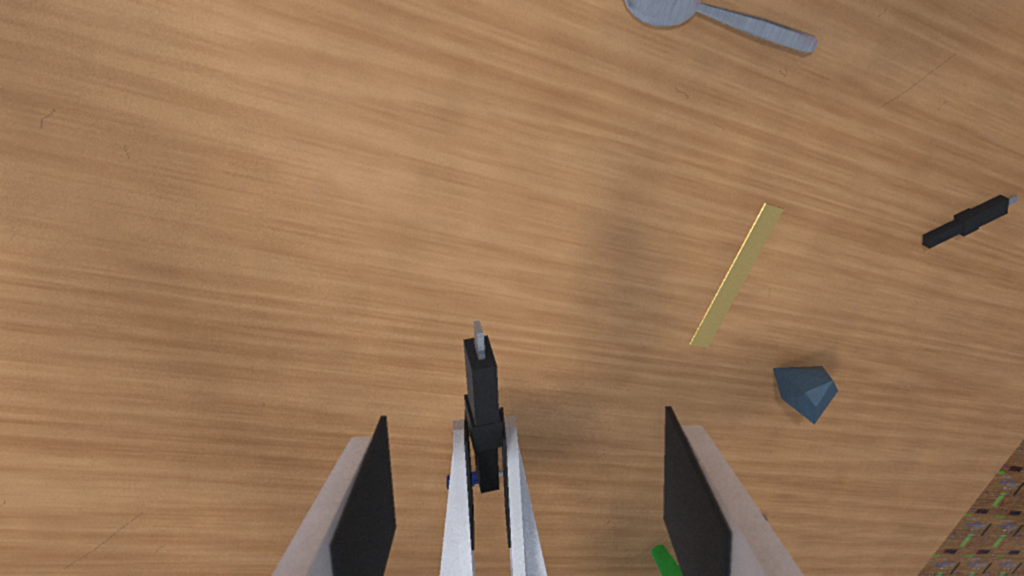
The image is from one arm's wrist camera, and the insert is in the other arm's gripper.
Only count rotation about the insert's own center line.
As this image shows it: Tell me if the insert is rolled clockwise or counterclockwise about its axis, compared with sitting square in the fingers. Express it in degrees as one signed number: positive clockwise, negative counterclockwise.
-10

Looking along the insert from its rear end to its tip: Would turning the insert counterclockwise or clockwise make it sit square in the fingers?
Counterclockwise

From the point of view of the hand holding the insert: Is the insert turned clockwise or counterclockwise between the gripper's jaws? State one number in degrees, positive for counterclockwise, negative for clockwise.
-10
